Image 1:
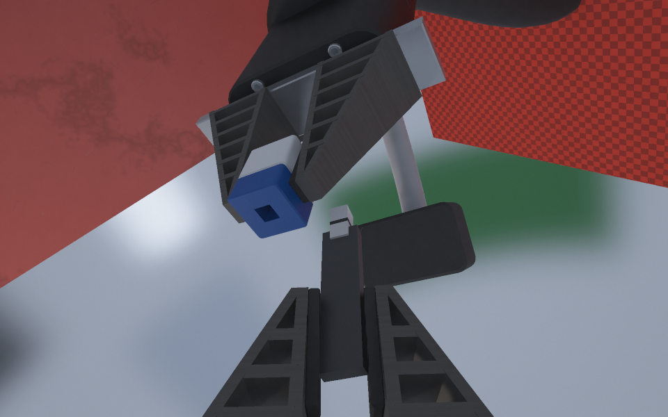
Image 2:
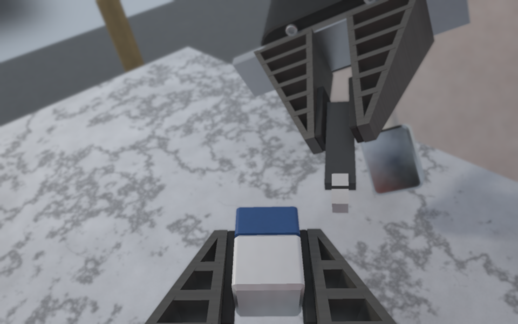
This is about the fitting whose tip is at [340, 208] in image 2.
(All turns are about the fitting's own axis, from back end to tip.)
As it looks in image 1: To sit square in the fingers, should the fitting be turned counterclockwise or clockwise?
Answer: Clockwise

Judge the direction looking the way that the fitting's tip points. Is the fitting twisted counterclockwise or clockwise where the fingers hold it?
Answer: Counterclockwise
